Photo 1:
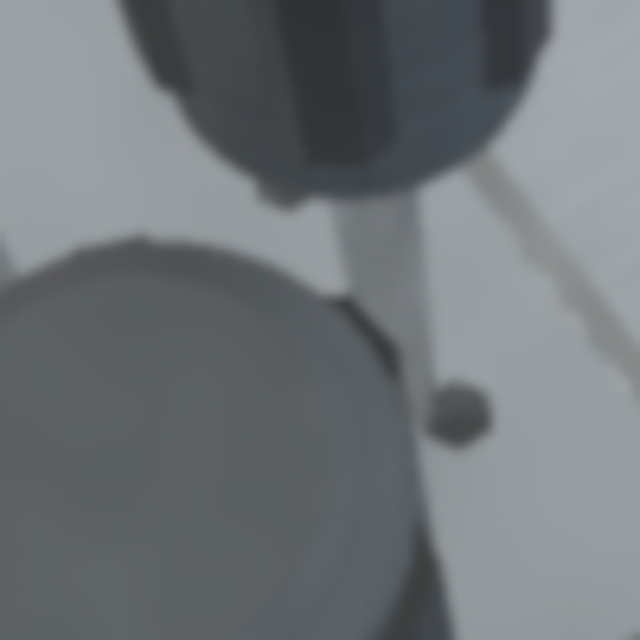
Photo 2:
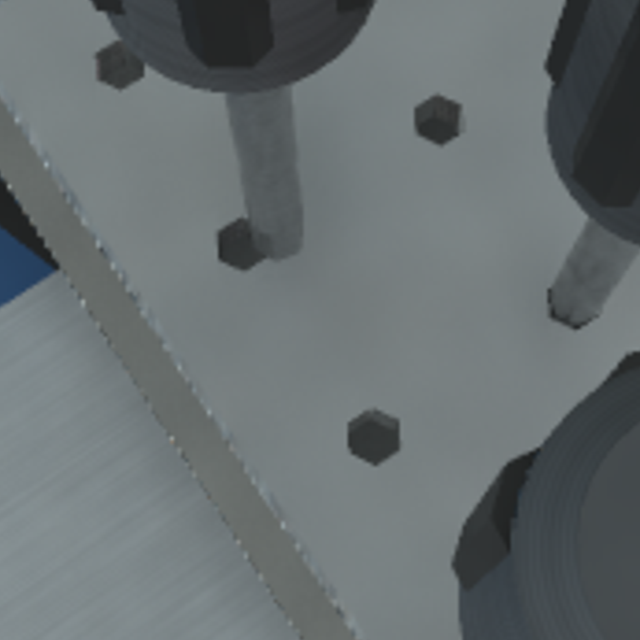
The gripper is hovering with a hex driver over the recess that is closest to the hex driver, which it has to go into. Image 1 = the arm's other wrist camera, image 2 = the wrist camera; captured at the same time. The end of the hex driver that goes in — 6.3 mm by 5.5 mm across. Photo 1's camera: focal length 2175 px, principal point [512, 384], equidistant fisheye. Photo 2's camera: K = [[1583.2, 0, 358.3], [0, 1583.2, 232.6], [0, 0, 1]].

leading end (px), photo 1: [403, 396]
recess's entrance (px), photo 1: [456, 414]
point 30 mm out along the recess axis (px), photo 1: [438, 271]
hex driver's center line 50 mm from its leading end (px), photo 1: [366, 142]
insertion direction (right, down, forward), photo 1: [0.02, 0.37, 0.93]
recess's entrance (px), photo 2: [242, 244]
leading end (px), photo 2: [279, 238]
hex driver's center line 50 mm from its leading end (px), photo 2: [252, 51]
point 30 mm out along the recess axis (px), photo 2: [228, 158]
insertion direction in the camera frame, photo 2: [-0.02, 0.30, 0.95]
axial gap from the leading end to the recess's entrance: 3.6 mm
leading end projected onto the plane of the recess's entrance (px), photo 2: [279, 247]
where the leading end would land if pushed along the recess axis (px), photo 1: [405, 411]
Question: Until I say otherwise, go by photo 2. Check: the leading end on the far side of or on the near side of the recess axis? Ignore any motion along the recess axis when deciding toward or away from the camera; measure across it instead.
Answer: near side
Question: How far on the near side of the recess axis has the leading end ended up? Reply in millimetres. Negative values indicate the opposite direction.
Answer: 1.0
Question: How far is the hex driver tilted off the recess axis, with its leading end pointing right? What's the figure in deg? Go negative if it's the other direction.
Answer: 1
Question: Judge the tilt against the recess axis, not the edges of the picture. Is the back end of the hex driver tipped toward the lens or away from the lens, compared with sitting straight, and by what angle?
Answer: Away from the lens, 2°
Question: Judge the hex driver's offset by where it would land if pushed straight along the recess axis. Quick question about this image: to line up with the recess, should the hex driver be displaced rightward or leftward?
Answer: It should be displaced leftward.
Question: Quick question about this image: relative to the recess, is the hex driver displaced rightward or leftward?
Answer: It's displaced rightward.
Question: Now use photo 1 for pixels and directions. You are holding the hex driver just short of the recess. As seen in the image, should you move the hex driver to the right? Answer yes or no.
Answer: Yes
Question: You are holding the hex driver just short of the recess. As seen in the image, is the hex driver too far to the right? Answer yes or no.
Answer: No
